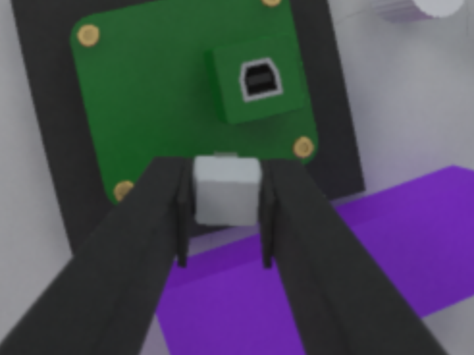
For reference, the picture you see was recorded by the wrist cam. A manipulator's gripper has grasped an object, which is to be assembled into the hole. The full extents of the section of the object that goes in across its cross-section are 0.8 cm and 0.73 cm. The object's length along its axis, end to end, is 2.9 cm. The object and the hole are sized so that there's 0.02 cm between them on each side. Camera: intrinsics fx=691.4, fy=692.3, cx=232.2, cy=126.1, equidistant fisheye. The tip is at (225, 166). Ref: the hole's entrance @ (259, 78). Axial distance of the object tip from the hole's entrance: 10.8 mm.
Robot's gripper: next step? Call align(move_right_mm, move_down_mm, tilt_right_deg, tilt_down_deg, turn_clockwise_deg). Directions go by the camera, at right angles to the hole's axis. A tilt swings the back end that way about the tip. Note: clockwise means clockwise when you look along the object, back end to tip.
align(11.4, -21.5, 9, -7, -15)
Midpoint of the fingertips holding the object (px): (226, 187)
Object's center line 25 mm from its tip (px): (226, 197)
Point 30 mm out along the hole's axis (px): (290, 80)
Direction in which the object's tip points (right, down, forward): [-0.03, -0.21, 0.98]
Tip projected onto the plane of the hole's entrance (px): (217, 160)
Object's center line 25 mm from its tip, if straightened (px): (246, 181)
